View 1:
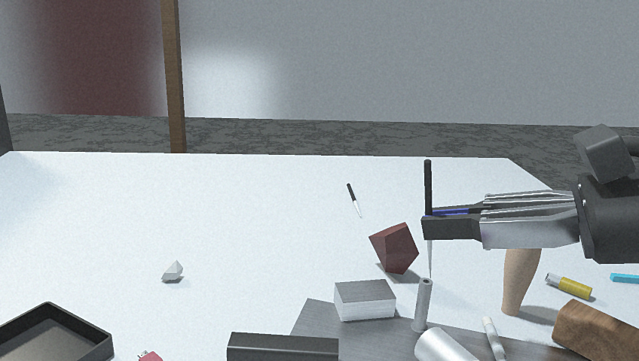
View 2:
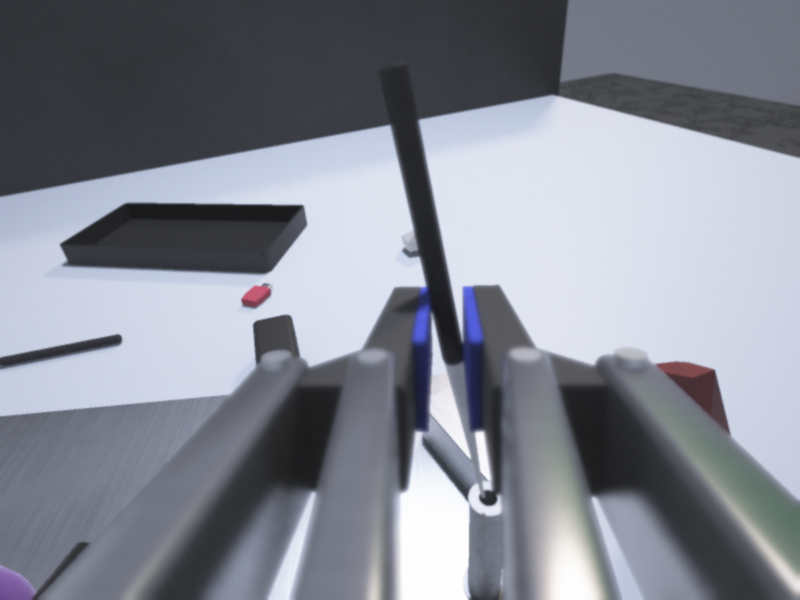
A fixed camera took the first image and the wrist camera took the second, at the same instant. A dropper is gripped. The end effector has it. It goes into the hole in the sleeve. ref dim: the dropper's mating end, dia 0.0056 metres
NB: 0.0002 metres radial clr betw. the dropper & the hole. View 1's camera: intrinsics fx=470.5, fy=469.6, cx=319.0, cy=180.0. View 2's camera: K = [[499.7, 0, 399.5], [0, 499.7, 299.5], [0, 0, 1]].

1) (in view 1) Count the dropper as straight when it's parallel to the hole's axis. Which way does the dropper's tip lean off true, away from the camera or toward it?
Away
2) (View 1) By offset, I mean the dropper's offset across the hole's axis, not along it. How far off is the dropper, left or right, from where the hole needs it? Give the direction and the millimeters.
3.2 mm right
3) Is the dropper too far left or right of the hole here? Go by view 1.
right
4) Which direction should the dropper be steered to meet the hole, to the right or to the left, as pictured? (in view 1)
It should be steered to the left.
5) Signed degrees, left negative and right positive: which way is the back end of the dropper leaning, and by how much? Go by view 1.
-8°
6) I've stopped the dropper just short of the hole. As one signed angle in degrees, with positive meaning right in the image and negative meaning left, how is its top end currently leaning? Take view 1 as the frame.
-8°
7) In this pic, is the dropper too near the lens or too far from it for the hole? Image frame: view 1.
Too near
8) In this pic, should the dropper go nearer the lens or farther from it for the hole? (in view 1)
Farther
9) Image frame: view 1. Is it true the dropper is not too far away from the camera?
Yes
